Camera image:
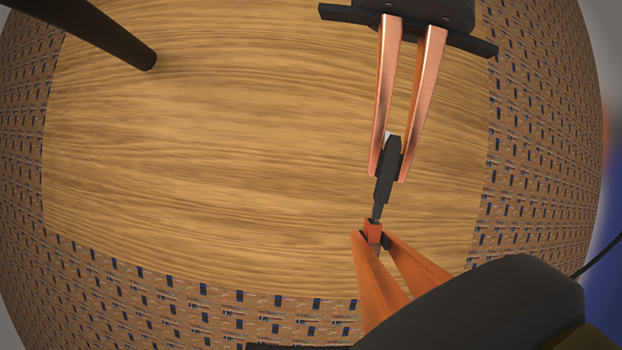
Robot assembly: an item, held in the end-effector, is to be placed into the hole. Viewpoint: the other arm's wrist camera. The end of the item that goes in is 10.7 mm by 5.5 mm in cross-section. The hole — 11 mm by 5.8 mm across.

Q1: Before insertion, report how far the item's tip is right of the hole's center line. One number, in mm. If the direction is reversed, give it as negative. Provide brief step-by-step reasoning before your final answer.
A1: Leading end at x=375, y=216, hole at x=373, y=221
Gap along the axis ≈ 2.9 mm
Pushed straight in, it lands at x=374, y=220
Its miss has a component of 1.2 px right
Scale that way ≈ 1.55 px/mm
Offset = 1.2 / 1.55 = 0.8 mm
Answer: +0.8
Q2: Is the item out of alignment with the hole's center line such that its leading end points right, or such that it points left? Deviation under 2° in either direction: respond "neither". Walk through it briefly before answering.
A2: Leading end at x=375, y=216
50 mm back along its center line: x=394, y=138
If it were straight, that would be at x=384, y=137
The difference has a component of 10.0 px right
At about 1.63 px/mm, that's 10.0 / 1.63 = 6.1 mm
Its rear end leans asin(6.1 / 50) = 7° that way, so its leading end points left
Answer: left
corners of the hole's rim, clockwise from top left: x=366, y=218, x=375, y=218, x=380, y=224, x=371, y=224
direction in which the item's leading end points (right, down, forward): [-0.19, 0.96, 0.20]
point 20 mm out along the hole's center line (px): x=377, y=190
